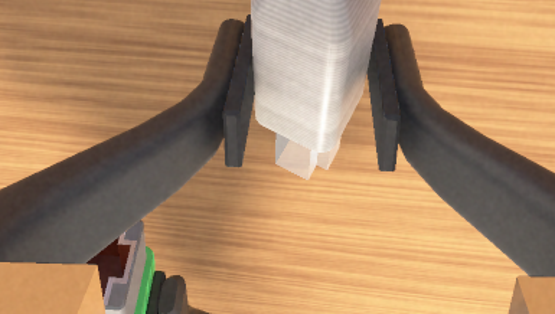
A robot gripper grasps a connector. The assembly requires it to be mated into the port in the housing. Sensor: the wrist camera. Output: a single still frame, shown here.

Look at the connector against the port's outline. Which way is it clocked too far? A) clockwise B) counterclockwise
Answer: A
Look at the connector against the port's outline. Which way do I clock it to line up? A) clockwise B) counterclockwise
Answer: B
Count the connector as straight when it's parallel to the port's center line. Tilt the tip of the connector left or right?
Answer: Left
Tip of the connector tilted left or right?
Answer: Right
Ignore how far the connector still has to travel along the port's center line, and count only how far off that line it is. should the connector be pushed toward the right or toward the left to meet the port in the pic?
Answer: toward the left
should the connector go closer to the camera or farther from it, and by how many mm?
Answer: closer to the camera, 16.9 mm
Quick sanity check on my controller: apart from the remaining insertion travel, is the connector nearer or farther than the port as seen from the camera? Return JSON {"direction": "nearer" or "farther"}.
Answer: {"direction": "farther"}
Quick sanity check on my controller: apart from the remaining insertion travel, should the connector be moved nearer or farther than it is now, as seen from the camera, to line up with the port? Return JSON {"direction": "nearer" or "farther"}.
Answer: {"direction": "nearer"}
